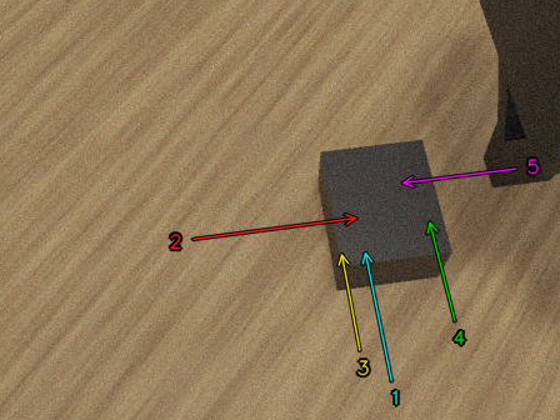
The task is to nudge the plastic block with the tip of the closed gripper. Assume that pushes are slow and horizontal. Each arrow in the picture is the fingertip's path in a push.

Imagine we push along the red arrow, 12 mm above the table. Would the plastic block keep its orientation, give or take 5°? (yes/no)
yes
